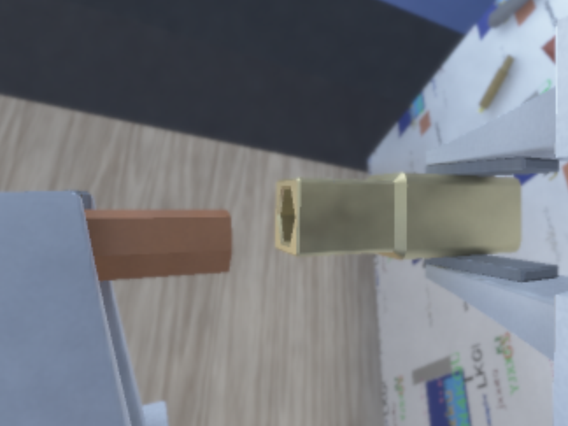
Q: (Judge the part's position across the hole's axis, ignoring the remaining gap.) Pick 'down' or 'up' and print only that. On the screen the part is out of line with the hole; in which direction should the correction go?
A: up
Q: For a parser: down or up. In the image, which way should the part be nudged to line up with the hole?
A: up
